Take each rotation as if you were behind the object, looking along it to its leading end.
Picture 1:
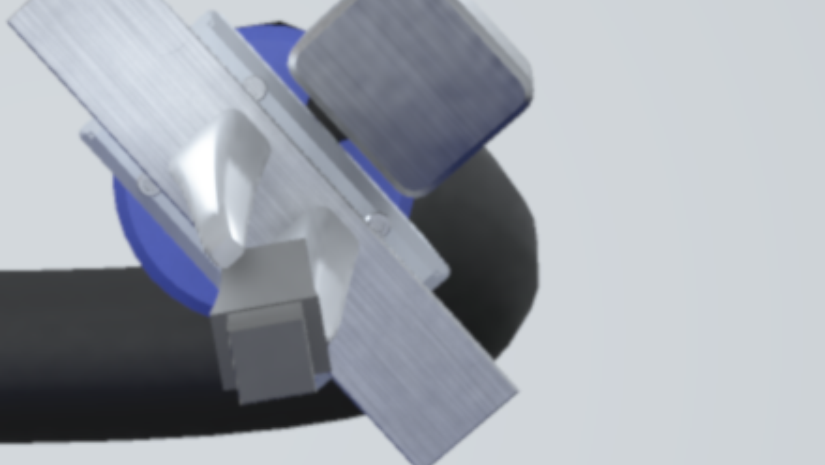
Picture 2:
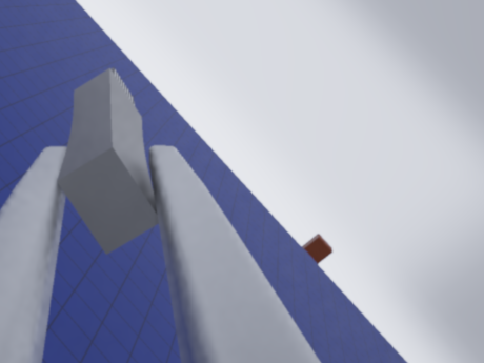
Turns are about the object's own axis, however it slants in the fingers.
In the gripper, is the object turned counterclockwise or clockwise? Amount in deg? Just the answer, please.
counterclockwise, 32°
